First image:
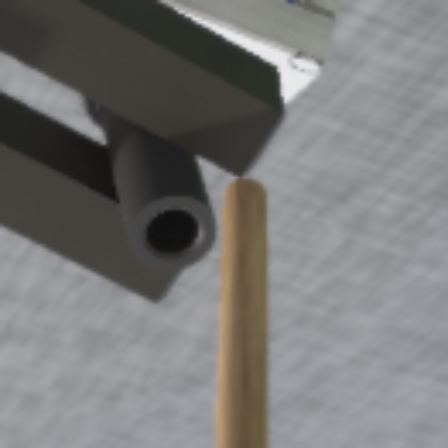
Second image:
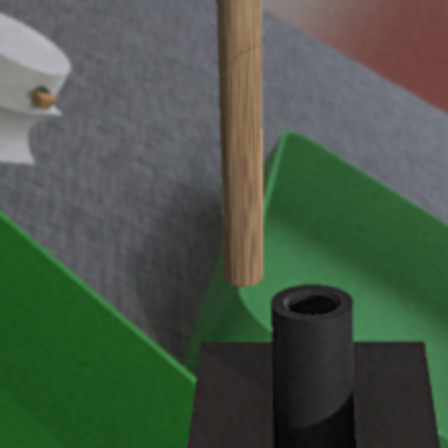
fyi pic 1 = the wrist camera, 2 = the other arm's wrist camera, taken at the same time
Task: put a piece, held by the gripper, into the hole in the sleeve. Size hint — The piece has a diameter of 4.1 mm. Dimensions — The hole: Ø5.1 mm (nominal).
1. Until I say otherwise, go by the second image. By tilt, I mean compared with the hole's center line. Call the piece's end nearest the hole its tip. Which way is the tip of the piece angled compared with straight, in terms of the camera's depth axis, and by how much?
Away from the camera, 12°
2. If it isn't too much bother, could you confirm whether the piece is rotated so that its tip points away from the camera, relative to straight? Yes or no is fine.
Yes
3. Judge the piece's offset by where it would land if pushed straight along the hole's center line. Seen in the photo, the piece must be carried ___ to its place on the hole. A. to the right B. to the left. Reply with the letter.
A
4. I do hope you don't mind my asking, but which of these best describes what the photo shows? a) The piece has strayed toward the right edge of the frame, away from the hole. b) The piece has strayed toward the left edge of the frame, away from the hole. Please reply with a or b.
b
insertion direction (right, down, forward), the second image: [0.02, 0.94, 0.35]
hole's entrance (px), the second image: [312, 301]
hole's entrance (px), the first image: [173, 234]
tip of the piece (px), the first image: [245, 195]
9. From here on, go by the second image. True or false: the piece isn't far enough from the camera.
False
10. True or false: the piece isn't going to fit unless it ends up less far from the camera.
True
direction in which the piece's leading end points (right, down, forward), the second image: [0.00, 0.85, 0.53]
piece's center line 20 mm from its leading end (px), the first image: [243, 308]
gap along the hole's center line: 1.3 mm
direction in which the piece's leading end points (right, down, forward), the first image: [0.03, -0.53, 0.85]
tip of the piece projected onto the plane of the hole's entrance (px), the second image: [243, 287]
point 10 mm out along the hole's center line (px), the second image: [311, 211]
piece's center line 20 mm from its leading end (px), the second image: [240, 110]
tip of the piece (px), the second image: [243, 276]
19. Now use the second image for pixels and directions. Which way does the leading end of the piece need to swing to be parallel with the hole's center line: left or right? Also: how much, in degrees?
1° right
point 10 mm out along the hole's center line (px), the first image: [189, 295]
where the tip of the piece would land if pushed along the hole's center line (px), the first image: [242, 188]
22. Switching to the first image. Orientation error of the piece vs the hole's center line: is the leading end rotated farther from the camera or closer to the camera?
farther
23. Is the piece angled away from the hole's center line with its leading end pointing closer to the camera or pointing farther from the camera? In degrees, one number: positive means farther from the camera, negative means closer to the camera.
7
